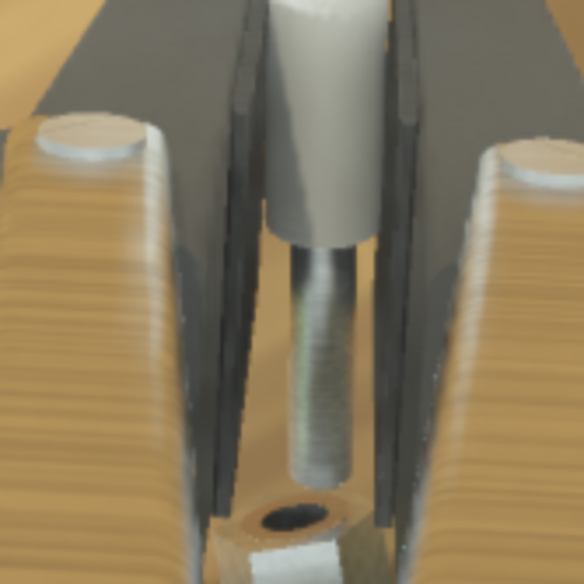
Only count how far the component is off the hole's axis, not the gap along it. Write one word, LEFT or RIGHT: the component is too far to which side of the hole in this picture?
RIGHT
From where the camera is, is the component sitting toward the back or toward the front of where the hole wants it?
back
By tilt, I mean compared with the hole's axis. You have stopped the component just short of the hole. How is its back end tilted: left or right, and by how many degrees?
Right, 9°
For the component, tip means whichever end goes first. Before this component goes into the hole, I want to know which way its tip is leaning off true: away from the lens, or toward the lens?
Away from the lens
